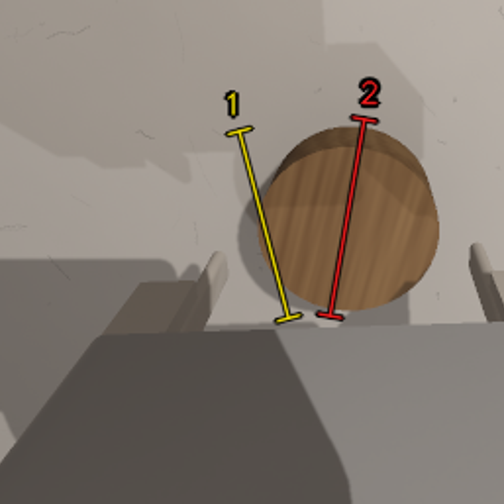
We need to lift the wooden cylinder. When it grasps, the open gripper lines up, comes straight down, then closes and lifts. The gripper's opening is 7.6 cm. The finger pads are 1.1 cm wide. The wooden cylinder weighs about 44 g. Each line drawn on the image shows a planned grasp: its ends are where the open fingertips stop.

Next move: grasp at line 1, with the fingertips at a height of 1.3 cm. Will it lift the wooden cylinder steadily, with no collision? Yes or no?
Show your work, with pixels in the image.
Open fingertips: (239, 131) and (288, 318)
Way in: clear.
The fingers overlap it by 1.2 cm from their tips.
They meet a corner or a slope.
That's too steep for friction to hold.
Answer: No
